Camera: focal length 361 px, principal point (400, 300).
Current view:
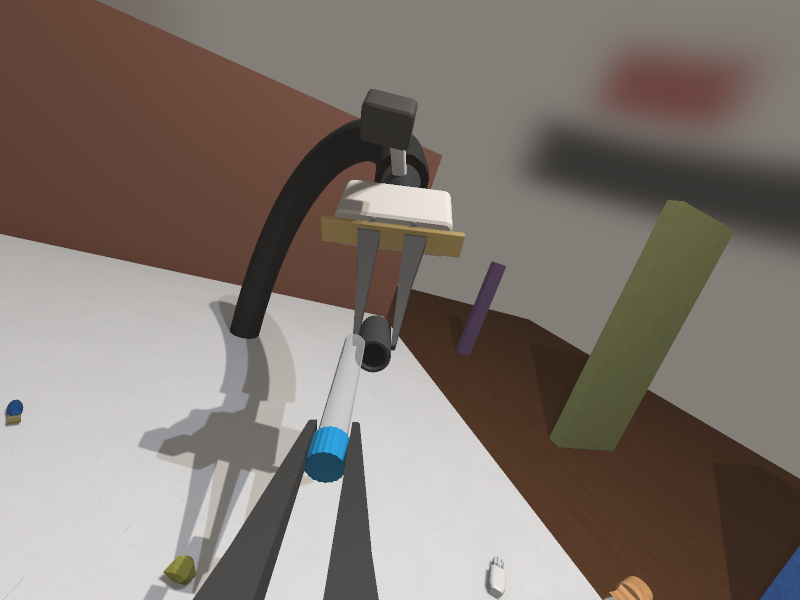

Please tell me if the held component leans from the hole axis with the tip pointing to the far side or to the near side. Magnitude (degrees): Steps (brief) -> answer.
If it were straight, the held component would be seen about 25° from end-on
It's seen about 31° from end-on
Its back end leans 31 - 25 = 6° to the far side, so its tip points to the near side
So: 6° to the near side
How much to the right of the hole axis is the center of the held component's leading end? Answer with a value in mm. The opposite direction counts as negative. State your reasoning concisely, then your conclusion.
Tip at (354, 342), hole at (372, 356)
Gap along the axis ≈ 0.7 mm
Pushed straight in, it lands at (355, 341)
Its miss has a component of 20.0 px left
Scale that way ≈ 1.77 px/mm
Offset = 20.0 / 1.77 = 11.3 mm
So: -11.3
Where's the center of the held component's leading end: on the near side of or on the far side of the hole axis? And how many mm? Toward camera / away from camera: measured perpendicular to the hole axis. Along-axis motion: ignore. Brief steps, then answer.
Tip at (354, 342), hole at (372, 356)
Gap along the axis ≈ 0.7 mm
Pushed straight in, it lands at (355, 341)
Its miss has a component of 11.6 px to the near side
Scale that way ≈ 1.6 px/mm
Offset = 11.6 / 1.6 = 7.2 mm
So: 7.2 mm to the near side
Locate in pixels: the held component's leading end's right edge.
(364, 344)
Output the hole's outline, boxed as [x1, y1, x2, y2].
[360, 345, 385, 368]
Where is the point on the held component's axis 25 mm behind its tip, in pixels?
(348, 367)
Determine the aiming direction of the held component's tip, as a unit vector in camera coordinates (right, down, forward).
[0.01, -0.40, 0.92]
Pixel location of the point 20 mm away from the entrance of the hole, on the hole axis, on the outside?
(370, 374)
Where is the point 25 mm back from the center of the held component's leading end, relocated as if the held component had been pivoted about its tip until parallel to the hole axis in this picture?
(349, 363)
